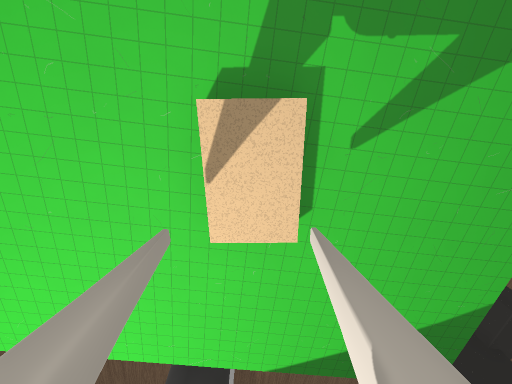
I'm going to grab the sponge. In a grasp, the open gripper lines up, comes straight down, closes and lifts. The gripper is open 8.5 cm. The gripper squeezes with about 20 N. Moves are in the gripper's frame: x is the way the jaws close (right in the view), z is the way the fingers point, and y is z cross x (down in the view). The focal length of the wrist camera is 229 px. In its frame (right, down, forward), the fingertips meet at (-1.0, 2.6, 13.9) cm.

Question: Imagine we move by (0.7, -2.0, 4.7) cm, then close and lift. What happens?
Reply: It's held firmly, and lifts cleanly.

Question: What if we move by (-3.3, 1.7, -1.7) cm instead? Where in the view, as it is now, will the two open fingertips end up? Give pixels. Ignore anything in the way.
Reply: (105, 278) and (256, 277)
